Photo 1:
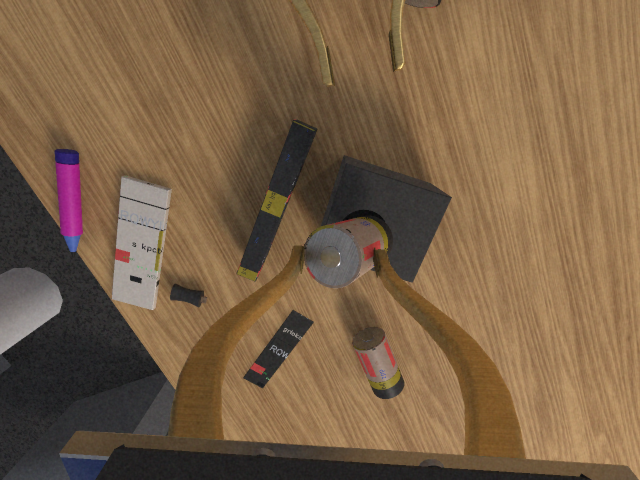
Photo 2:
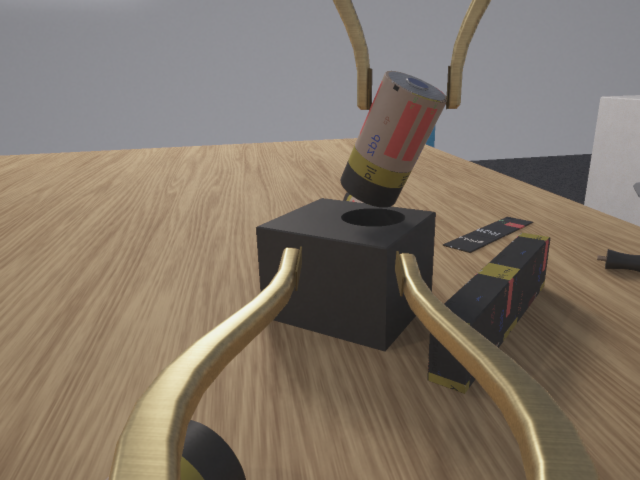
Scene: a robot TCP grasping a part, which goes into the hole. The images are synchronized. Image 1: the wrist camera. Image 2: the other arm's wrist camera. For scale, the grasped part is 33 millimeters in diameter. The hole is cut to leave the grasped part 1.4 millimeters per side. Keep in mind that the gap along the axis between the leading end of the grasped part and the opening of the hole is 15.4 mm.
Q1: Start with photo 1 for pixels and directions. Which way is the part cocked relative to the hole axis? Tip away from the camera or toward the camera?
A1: away
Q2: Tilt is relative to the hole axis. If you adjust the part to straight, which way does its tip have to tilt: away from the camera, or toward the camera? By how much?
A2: Toward the camera, 17 degrees
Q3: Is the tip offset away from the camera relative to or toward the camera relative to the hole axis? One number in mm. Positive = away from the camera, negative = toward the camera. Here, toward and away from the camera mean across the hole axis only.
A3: -0.2
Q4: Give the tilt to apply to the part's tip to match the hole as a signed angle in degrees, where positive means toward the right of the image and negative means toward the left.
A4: -20°
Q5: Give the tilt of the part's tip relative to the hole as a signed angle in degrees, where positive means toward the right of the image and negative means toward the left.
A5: +20°
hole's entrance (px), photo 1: (363, 233)
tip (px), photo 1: (369, 240)
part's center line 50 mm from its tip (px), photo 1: (339, 253)
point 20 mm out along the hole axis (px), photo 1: (365, 243)
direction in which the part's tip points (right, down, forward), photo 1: [0.45, -0.14, 0.88]
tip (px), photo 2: (368, 190)
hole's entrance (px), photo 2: (372, 216)
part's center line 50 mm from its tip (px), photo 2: (407, 106)
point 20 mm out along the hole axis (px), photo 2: (373, 181)
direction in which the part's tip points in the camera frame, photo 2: [-0.33, 0.77, 0.54]
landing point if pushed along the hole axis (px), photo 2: (367, 217)
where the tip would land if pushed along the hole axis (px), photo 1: (366, 232)
